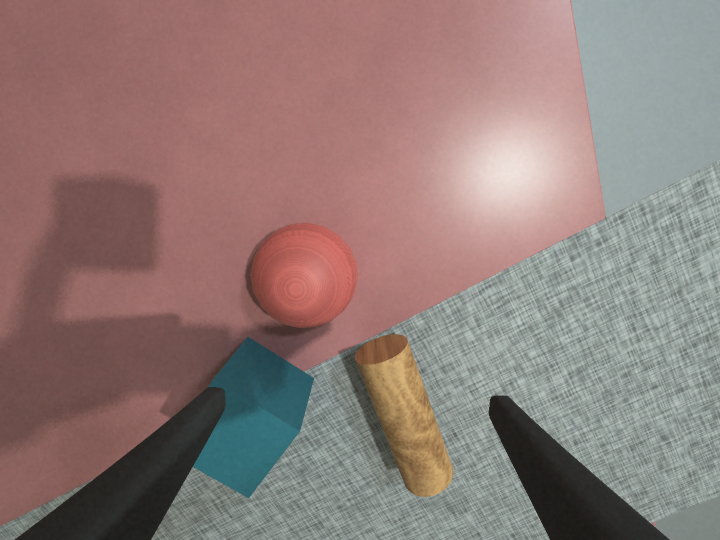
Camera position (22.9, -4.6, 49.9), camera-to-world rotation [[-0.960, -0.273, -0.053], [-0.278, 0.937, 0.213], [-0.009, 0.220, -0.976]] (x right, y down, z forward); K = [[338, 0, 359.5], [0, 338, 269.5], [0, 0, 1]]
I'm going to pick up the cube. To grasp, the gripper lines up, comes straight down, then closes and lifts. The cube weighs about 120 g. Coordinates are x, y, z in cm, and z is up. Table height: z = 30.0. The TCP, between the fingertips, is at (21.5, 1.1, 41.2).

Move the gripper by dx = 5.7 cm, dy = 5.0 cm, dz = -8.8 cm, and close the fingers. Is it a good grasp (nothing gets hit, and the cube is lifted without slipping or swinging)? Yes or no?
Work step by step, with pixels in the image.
Open fingertips: (170, 356) and (304, 360)
Their height above the table: 2.4 cm
Way in: clear.
The fingers overlap it by 2.6 cm from their tips.
They meet a corner or a slope.
That's too steep for friction to hold.
Answer: No
